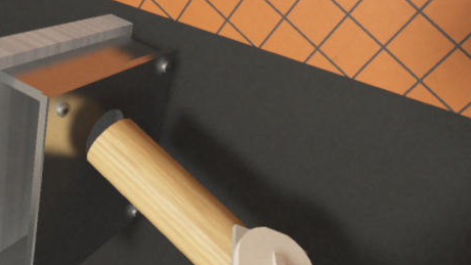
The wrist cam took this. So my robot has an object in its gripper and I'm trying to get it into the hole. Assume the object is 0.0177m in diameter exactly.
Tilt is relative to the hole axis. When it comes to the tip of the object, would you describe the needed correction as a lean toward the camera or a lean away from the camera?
Away
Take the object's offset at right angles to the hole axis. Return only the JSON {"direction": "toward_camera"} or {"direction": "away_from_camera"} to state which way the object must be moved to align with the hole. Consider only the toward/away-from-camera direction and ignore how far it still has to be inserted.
{"direction": "away_from_camera"}
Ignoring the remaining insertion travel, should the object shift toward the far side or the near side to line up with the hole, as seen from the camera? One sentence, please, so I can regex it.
It should shift toward the far side.
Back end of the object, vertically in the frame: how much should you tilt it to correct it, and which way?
14.6°, up
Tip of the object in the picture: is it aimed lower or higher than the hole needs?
higher
